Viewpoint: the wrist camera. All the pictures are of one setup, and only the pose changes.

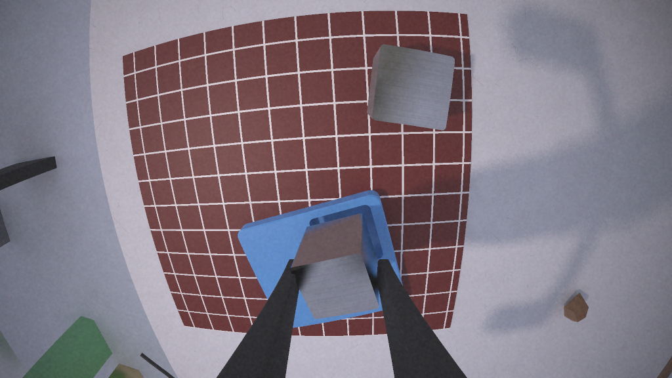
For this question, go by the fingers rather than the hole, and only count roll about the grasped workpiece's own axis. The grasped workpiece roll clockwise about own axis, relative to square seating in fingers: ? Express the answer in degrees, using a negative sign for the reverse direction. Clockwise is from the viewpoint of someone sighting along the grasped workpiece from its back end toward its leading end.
-18

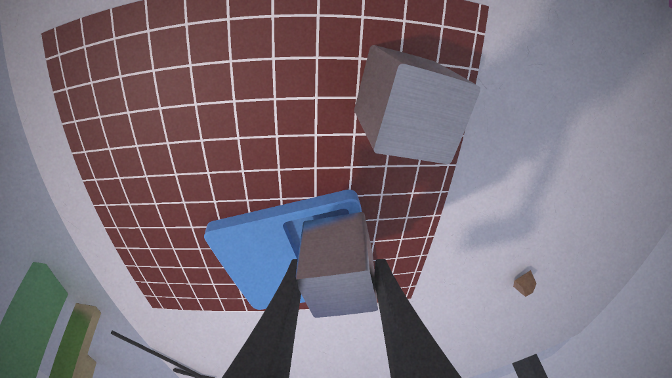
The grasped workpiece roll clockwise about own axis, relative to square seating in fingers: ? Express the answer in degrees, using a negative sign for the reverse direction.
-12

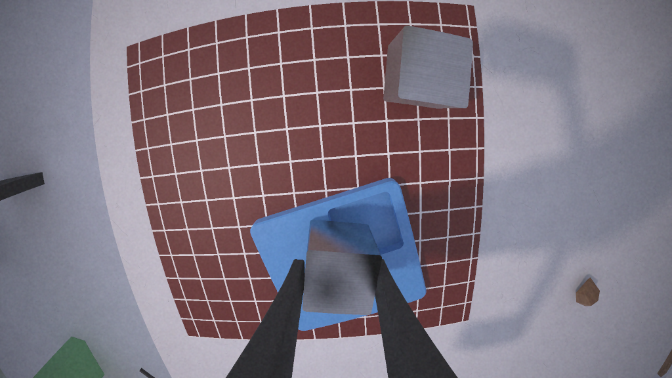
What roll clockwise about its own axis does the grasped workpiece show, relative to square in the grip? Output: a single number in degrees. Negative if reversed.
6

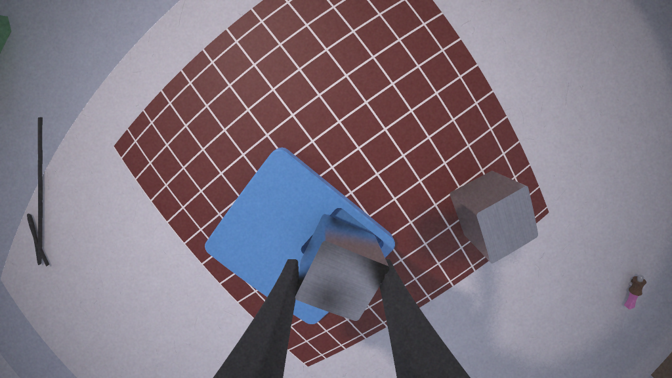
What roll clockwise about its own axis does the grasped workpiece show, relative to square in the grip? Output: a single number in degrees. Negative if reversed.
25

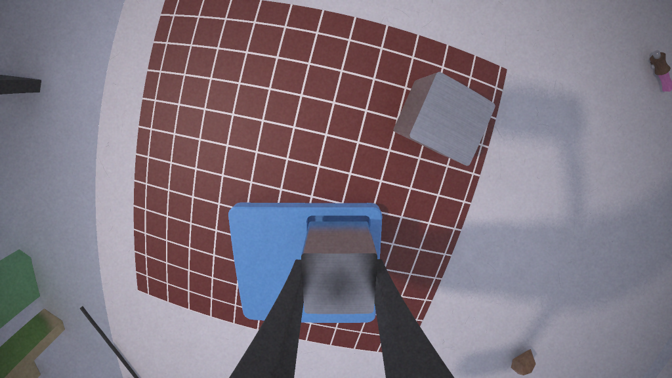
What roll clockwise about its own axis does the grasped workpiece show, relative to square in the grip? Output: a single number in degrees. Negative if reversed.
0

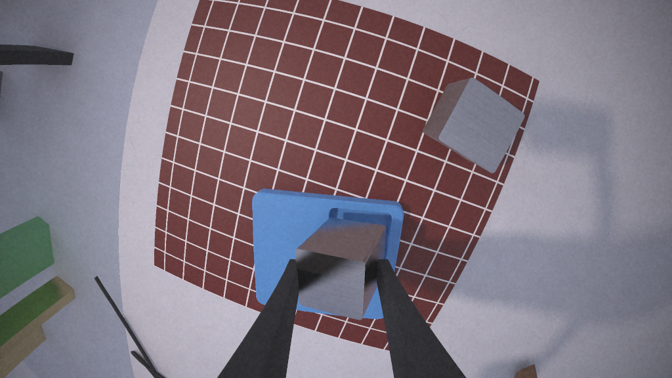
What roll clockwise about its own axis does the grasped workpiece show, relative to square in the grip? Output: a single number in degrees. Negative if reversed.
0

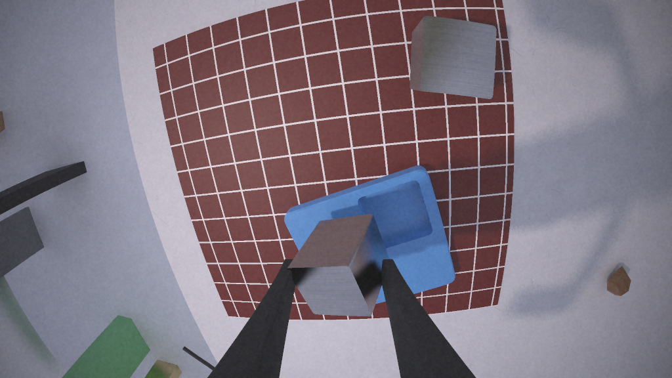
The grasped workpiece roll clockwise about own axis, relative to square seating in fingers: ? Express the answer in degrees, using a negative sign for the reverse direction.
-22

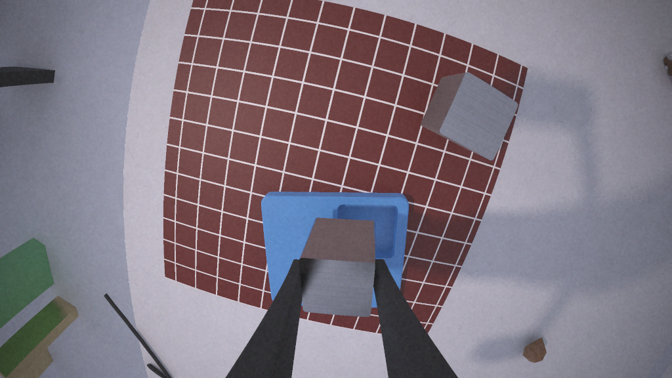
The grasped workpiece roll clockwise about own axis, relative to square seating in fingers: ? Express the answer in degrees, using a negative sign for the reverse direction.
0
